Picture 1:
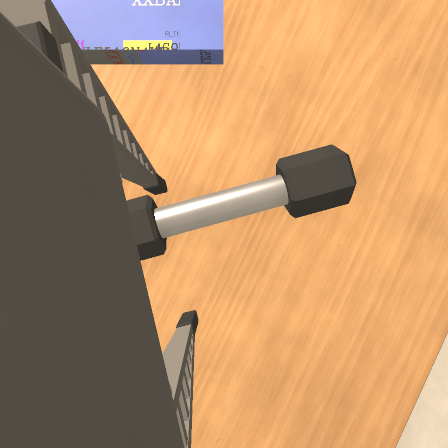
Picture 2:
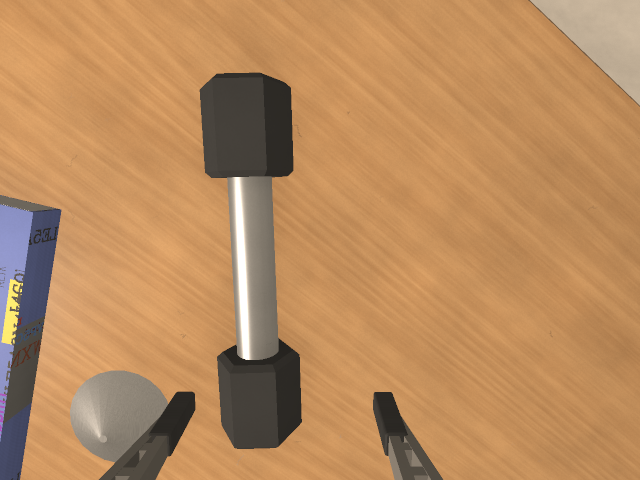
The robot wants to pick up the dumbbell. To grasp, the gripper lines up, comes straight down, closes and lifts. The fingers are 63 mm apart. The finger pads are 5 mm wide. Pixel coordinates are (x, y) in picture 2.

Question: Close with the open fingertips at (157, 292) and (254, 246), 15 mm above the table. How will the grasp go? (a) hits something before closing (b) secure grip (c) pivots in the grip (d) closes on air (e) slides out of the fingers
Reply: a
